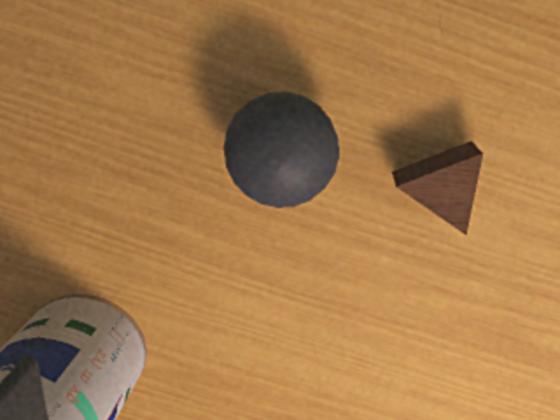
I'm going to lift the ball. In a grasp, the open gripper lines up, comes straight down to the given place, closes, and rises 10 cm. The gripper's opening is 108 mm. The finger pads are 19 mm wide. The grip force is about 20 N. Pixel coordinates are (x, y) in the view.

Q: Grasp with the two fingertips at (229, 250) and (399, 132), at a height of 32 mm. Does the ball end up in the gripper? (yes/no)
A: no
